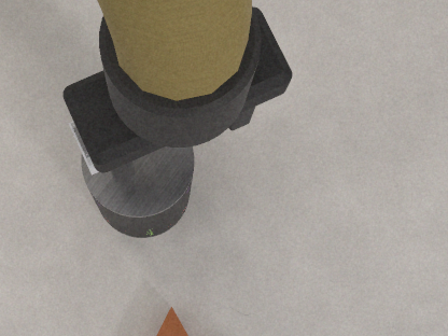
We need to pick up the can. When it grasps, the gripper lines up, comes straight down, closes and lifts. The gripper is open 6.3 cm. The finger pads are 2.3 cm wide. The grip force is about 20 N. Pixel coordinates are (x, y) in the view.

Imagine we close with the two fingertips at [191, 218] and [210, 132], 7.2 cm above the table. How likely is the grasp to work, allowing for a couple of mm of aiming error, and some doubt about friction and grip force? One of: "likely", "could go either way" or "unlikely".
unlikely
